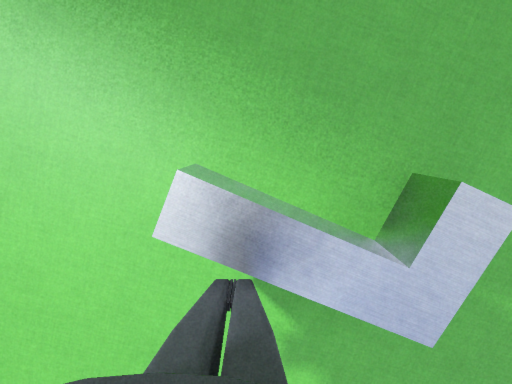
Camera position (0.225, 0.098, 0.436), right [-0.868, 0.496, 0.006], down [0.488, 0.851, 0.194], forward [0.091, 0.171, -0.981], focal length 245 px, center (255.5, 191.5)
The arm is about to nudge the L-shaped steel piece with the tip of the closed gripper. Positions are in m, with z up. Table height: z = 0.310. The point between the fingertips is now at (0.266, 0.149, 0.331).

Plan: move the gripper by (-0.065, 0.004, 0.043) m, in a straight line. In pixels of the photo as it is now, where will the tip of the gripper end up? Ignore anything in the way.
(430, 274)

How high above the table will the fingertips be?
0.064 m

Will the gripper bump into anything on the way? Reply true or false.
true
